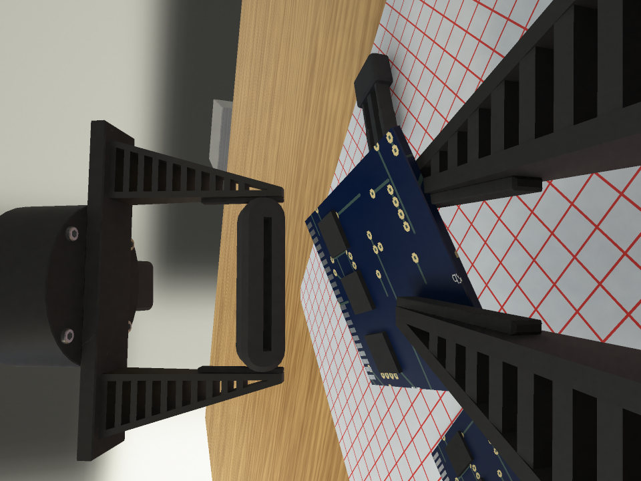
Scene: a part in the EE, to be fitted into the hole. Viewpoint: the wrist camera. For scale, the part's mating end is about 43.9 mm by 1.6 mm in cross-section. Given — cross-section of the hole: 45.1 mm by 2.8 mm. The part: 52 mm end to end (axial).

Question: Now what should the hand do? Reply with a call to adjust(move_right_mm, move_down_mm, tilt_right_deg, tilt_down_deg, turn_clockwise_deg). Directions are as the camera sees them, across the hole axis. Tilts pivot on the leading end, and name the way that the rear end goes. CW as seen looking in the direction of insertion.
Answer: adjust(-10.0, -4.8, 0, 9, 20)
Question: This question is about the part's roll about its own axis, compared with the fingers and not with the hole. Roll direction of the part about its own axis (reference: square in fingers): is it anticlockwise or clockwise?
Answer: anticlockwise
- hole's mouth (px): (267, 283)
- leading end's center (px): (340, 300)
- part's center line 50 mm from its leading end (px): (447, 257)
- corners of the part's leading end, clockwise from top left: (305, 222), (310, 220), (376, 380), (371, 383)
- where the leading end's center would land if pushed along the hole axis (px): (296, 297)
